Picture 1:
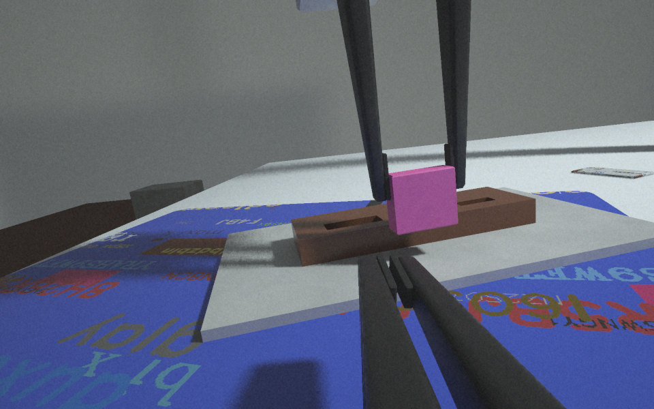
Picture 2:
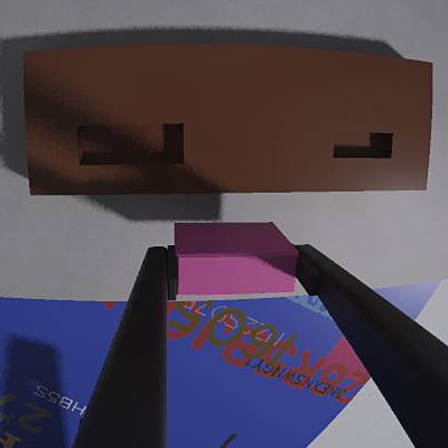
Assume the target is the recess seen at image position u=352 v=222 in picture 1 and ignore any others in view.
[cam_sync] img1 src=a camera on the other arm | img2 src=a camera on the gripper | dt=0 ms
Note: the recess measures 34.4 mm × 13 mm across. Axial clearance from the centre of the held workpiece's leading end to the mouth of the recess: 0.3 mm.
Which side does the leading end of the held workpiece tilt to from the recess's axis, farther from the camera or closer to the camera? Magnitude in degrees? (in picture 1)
closer, 1°

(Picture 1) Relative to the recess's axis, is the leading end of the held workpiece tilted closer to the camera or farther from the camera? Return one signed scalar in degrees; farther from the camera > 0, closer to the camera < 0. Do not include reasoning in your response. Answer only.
-1

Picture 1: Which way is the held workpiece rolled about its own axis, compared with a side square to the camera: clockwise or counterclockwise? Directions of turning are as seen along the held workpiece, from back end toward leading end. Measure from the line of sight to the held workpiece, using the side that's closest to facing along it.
counterclockwise

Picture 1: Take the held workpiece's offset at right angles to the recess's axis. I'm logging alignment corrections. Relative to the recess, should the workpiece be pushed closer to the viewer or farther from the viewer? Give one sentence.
It should be pushed farther from the viewer.

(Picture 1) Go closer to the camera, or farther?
Farther.
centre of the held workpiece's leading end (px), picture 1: (423, 227)
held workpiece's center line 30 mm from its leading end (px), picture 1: (418, 171)
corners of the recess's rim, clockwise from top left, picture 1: (323, 224), (376, 215), (383, 220), (327, 230)
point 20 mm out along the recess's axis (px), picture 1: (349, 190)
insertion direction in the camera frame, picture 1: [0.12, 0.97, 0.22]
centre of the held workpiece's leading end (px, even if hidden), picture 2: (223, 238)
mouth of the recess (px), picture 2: (130, 144)
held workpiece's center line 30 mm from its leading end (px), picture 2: (237, 274)
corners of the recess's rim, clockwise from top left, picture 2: (77, 125), (183, 123), (183, 163), (78, 165)
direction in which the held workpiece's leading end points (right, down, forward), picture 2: [0.00, -0.20, 0.98]
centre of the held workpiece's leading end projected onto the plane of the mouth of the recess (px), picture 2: (223, 238)
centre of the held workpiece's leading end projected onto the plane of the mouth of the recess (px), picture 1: (423, 227)
